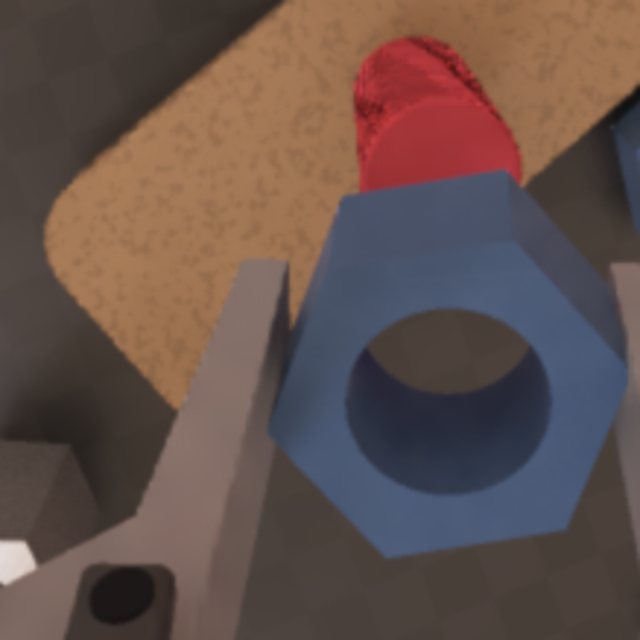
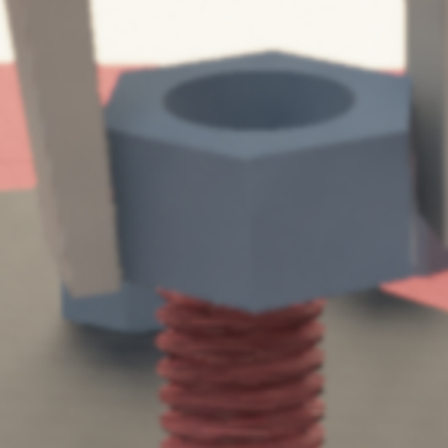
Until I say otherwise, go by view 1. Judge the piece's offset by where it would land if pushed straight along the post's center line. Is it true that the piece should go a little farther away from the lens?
No

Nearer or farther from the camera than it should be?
farther

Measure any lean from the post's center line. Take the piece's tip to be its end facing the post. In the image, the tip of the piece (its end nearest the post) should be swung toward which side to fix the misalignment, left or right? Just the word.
left

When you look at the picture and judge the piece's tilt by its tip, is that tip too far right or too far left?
The tip is too far right.

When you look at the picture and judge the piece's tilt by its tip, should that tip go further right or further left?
The tip should go further left.

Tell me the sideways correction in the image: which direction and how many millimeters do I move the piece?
Right, 4 mm

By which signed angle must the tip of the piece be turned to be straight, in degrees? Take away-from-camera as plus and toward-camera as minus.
+7°

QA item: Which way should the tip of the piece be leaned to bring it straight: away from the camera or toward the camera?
The tip should be leaned 7° away from the camera.

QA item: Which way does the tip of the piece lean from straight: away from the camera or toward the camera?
The tip leans 7° toward the camera.
